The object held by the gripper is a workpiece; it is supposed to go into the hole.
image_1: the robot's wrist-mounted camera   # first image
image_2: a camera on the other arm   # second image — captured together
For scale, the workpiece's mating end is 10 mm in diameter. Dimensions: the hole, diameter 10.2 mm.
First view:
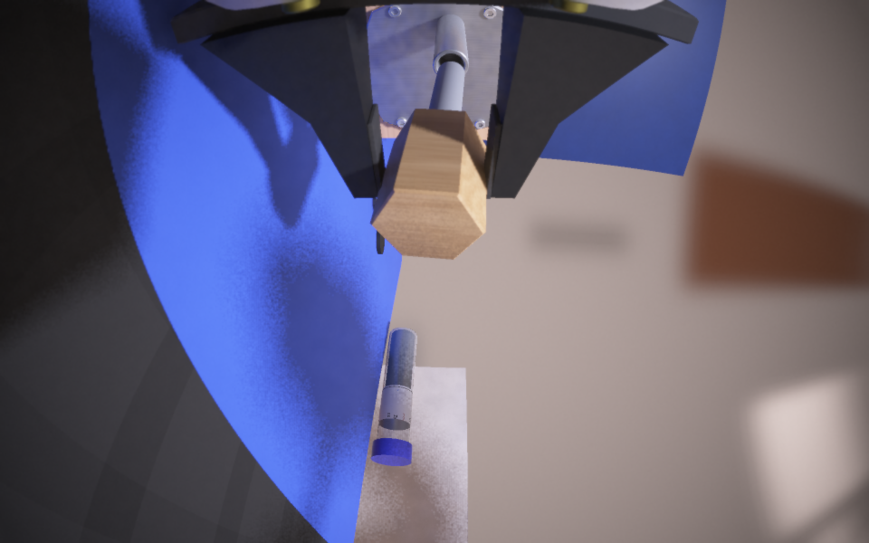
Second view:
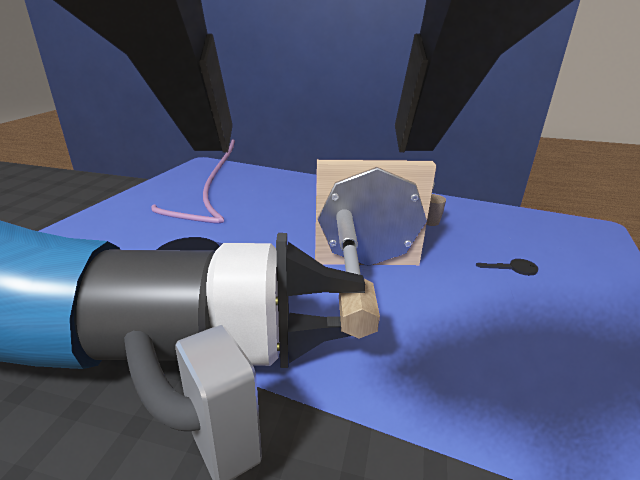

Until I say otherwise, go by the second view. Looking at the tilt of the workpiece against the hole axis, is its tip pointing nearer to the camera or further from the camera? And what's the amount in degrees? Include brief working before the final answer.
Tip at [349, 250]
50 mm back along its center line: [356, 294]
If it were straight, that would be at [356, 290]
The difference has a component of 4.2 px further from the camera
At about 1.23 px/mm, that's 4.2 / 1.23 = 3.4 mm
Its tail end leans asin(3.4 / 50) = 4° that way, so its tip points nearer to the camera
So: Nearer, 4°
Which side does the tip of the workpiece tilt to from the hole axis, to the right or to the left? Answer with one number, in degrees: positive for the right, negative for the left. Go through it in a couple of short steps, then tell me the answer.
Tip at [349, 250]
50 mm back along its center line: [356, 294]
If it were straight, that would be at [356, 290]
The difference has a component of 0.9 px to the left
At about 1.54 px/mm, that's 0.9 / 1.54 = 0.6 mm
Its tail end leans asin(0.6 / 50) = 1° that way, so its tip points to the right
So: +1
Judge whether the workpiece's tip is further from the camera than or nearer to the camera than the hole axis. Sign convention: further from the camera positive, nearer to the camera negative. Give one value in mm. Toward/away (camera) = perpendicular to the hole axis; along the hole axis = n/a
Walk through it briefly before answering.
The second view: tip at [349, 250], hole at [349, 245]
The first view: tip at [451, 73], hole at [450, 65]
Let g be the gap along the axis, d the offset away from the second view's camera, and s the offset to the right in the second view
s ≈ 0.0 mm
In the second view it looks 3.7 mm out along the axis: 0.52 g + 0.86 d = 3.7
In the first view it looks 0.1 mm across the axis (right is positive): -0.99 d + 0.17 s = 0.1
Solving: g = 7.3 mm, d = -0.1 mm
So: -0.1
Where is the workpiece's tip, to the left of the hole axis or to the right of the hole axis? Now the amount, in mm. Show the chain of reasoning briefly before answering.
Tip at [349, 250], hole at [349, 245]
Gap along the axis ≈ 7.3 mm
Pushed straight in, it lands at [349, 245]
Its miss has a component of 0.0 px to the right
Scale that way ≈ 1.3 px/mm
Offset = 0.0 / 1.3 = 0.0 mm
So: 0.0 mm
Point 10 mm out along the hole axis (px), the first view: [450, 76]
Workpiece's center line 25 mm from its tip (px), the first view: [445, 106]
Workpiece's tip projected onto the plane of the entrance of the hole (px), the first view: [451, 65]
